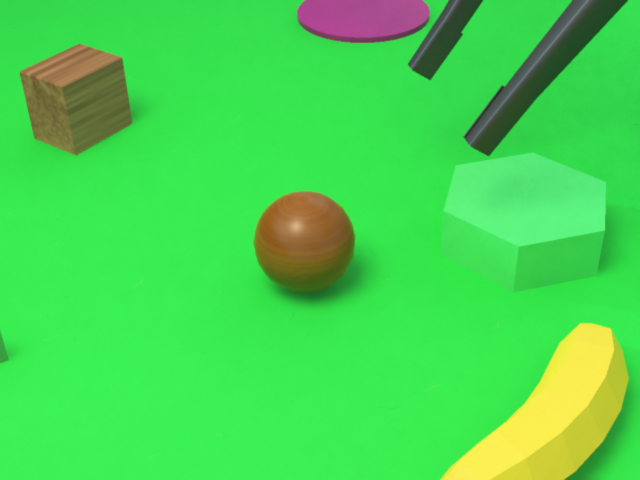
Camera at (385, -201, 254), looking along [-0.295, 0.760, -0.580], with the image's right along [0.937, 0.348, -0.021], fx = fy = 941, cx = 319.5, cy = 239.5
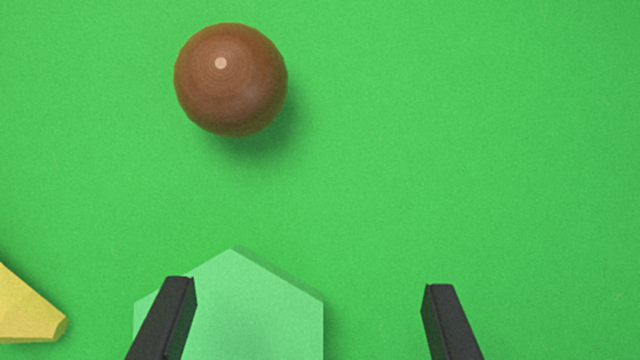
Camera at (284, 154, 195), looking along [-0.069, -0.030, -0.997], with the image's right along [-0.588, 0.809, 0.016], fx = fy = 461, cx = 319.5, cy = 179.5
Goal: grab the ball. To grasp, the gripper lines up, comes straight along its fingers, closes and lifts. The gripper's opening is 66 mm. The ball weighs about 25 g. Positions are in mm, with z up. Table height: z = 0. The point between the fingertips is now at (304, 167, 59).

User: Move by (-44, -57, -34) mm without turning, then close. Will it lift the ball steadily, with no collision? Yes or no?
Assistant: Yes

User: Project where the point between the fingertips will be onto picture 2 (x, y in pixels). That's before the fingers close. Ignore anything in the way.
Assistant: (257, 91)
